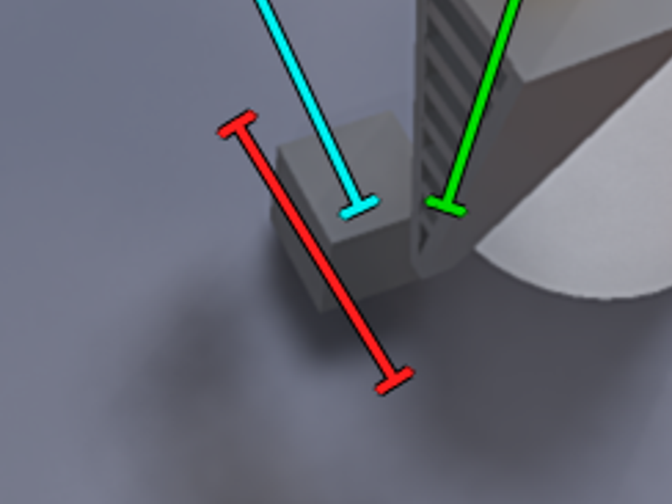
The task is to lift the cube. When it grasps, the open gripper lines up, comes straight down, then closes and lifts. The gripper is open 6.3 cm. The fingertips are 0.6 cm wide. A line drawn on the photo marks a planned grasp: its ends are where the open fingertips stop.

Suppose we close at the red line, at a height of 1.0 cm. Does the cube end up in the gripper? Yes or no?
Yes
